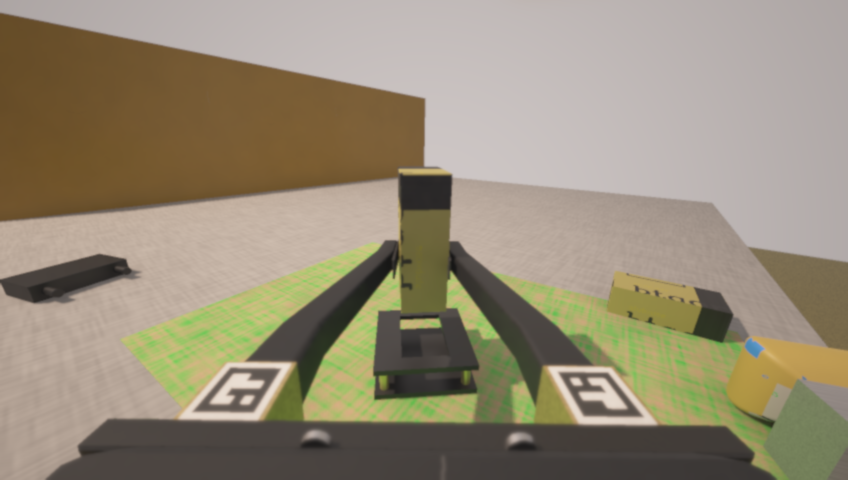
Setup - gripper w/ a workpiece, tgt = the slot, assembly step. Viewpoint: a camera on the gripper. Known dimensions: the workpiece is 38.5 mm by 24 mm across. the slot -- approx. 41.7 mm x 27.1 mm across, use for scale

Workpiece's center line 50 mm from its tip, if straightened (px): (421, 212)
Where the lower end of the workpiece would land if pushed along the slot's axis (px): (419, 336)
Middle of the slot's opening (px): (422, 333)
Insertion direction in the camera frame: [-0.02, 0.95, 0.31]
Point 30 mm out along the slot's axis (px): (423, 290)
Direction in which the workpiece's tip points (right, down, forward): [-0.02, 0.95, 0.31]
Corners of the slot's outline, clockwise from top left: (400, 316), (439, 314), (449, 355), (401, 357)
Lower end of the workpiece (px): (420, 295)
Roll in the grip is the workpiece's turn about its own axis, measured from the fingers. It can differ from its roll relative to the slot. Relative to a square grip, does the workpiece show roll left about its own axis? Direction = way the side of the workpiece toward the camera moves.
No
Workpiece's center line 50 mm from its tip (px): (421, 212)
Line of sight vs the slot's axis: 54°
